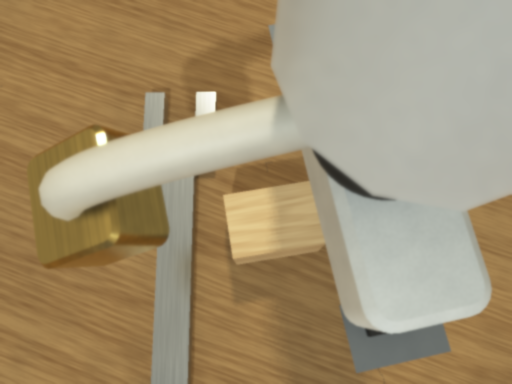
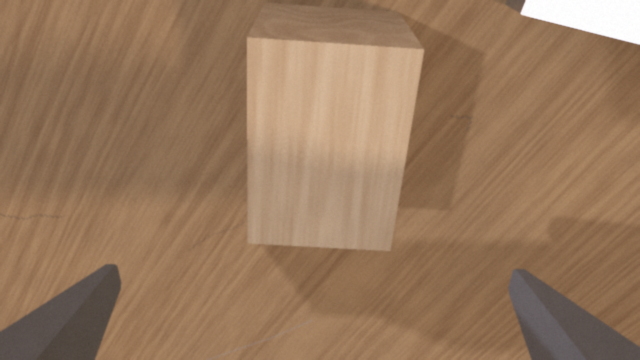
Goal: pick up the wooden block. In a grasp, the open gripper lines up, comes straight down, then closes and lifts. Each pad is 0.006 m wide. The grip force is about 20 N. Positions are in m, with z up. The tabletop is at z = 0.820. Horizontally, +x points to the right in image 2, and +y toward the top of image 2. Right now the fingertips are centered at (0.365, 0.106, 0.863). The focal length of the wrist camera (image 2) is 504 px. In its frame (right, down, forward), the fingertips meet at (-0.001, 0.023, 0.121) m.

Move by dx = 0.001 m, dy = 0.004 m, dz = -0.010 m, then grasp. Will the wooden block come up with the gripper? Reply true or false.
true
